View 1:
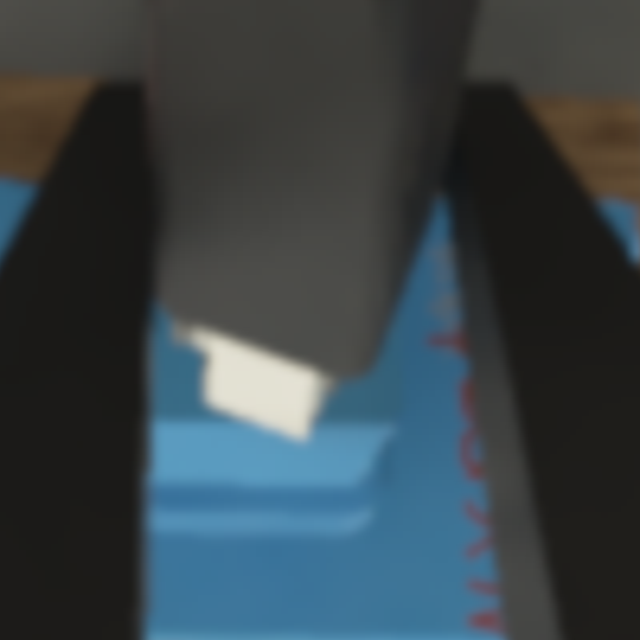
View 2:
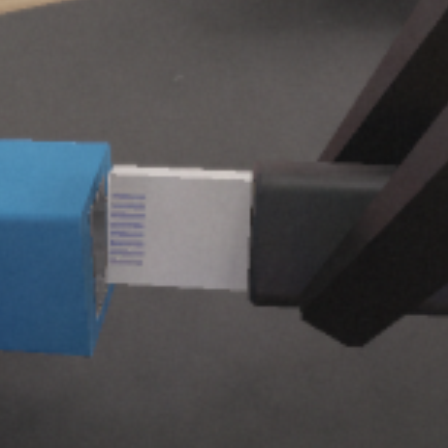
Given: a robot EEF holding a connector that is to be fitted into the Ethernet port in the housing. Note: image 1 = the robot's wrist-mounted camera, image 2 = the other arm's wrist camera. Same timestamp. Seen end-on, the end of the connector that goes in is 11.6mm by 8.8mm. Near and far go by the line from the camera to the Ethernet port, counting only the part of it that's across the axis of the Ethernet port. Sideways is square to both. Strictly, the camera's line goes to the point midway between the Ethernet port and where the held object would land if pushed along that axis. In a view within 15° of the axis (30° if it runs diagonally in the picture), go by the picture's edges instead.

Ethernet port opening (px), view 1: [270, 293]
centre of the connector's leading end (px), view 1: [289, 344]
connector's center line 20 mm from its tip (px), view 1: [300, 218]
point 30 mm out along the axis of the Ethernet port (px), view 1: [339, 116]
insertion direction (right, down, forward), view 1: [-0.10, 0.36, 0.93]
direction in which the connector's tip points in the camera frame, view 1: [0.00, 0.42, 0.91]
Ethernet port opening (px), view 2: [100, 248]
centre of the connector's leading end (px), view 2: [108, 223]
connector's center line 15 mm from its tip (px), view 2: [251, 230]
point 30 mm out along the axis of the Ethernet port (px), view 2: [387, 263]
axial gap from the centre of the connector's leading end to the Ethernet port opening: 1.3 mm
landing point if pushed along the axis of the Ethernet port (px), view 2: [96, 222]
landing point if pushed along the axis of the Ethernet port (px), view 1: [286, 350]
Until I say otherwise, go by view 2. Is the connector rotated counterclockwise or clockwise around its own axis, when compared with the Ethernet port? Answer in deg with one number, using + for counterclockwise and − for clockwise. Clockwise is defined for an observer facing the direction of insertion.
-22
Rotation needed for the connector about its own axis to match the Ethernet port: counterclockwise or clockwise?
counterclockwise
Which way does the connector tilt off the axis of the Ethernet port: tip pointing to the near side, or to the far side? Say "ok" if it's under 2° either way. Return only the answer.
near side
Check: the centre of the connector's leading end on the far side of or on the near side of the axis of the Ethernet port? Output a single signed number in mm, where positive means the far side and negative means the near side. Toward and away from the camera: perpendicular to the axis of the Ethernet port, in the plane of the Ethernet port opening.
-3.0
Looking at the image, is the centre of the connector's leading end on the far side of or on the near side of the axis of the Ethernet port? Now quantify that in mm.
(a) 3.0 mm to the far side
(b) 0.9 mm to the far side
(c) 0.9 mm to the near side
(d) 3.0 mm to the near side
d
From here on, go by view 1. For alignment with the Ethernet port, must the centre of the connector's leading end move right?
no
